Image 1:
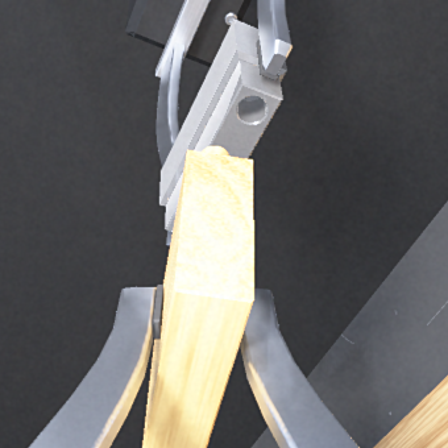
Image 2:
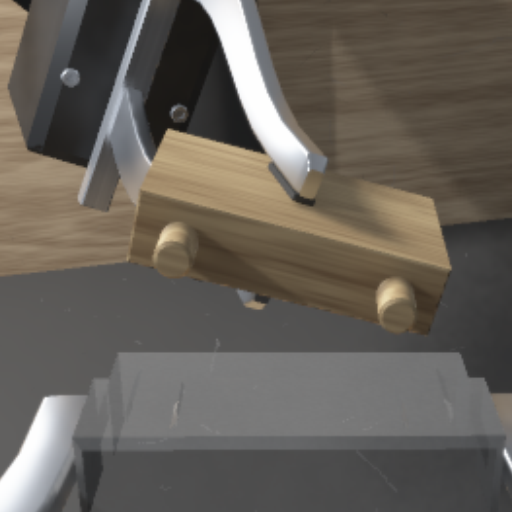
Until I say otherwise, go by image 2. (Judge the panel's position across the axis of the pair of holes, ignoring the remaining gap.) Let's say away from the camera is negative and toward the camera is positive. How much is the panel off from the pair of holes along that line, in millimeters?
+5.7 mm
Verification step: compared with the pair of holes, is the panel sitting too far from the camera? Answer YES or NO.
NO
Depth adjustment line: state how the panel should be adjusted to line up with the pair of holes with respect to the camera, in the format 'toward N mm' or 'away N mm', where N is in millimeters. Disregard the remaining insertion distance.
away 5.7 mm
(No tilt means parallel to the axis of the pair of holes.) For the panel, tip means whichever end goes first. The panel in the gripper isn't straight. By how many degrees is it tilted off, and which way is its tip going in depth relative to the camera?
3°, tip away from the camera
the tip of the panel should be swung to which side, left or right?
right
